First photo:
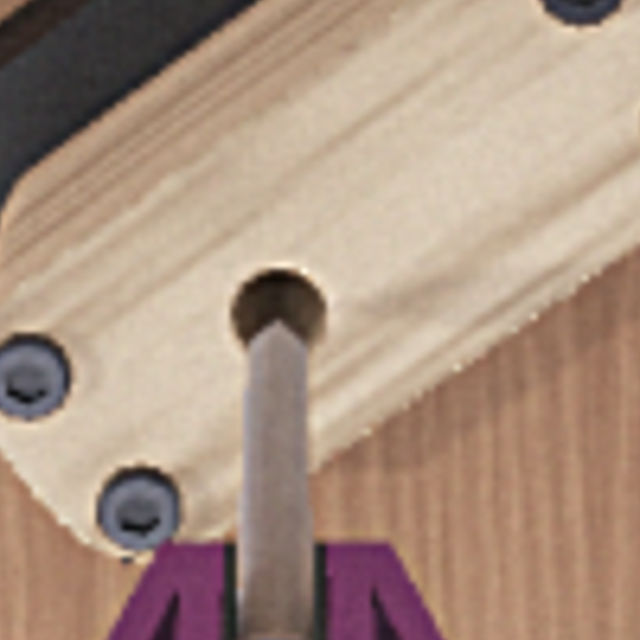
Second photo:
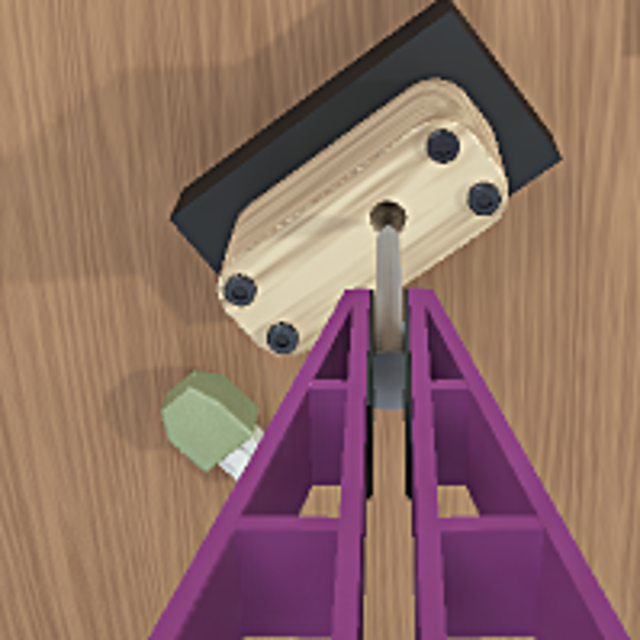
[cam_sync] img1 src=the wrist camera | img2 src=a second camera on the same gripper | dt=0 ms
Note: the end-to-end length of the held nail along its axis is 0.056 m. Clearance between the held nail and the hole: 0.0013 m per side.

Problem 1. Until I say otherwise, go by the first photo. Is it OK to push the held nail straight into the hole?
Yes. It's lined up and straight, so slide it straight in.
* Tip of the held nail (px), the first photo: [277, 325]
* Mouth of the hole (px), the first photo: [279, 316]
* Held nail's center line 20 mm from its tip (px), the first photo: [276, 441]
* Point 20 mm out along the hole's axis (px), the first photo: [279, 430]
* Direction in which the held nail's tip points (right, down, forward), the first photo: [0.00, -0.33, 0.94]
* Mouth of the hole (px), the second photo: [387, 219]
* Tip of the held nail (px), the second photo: [388, 226]
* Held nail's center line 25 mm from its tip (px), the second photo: [388, 285]
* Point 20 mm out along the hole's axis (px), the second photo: [387, 263]
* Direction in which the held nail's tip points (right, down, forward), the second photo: [0.00, -0.33, 0.94]
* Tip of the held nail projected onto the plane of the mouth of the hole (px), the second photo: [388, 221]
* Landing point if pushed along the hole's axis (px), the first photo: [277, 311]
